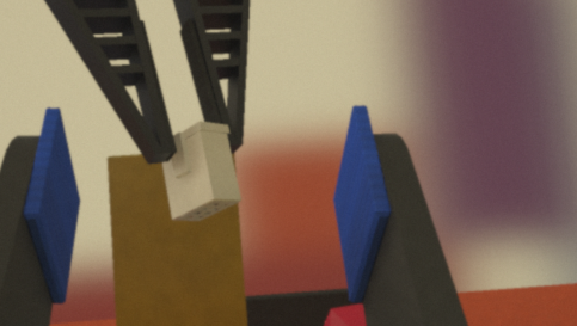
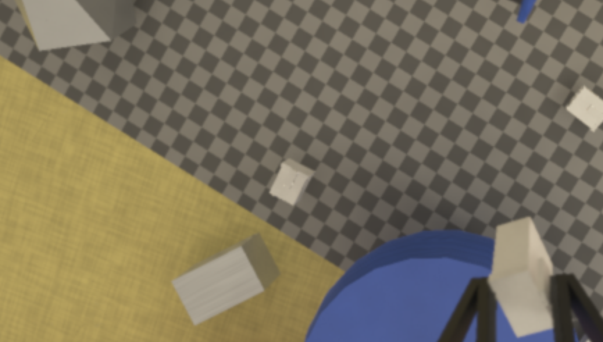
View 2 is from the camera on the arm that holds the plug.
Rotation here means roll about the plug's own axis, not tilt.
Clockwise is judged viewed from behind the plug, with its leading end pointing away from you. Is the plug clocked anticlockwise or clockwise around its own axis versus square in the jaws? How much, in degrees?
anticlockwise, 20°

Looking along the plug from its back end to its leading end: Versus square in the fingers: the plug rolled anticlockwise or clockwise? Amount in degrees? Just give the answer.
anticlockwise, 20°

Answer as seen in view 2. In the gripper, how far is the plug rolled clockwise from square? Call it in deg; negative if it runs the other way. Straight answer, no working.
-20

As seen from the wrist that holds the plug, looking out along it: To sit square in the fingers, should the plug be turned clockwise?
yes
